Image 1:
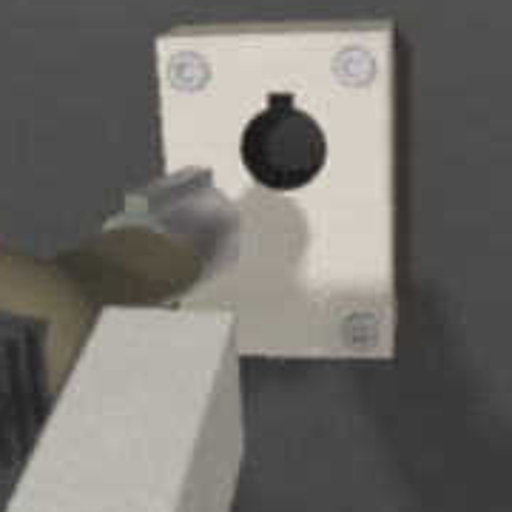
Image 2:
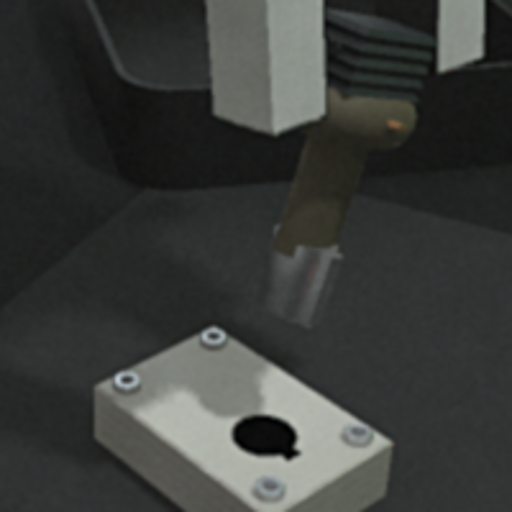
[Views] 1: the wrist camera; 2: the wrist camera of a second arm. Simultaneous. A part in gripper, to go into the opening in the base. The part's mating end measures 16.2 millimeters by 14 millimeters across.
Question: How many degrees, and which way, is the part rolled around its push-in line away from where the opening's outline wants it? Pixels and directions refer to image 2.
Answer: 3° clockwise.
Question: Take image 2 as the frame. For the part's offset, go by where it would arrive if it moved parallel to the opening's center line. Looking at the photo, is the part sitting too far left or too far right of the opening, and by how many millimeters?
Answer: Too far right, 1.9 mm
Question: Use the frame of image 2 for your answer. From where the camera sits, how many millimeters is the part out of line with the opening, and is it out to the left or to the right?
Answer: 1.9 mm, to the right
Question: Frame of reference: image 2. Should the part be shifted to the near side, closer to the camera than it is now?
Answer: Yes
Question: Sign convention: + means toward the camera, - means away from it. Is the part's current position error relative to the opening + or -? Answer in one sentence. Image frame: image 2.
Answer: The error is -.
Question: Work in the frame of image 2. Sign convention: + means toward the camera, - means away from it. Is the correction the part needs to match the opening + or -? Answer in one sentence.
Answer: The correction is +.
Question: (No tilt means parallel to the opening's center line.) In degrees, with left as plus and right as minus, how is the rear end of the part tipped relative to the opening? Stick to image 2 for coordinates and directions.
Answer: -13°
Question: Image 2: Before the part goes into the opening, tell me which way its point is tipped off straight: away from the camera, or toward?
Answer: Toward
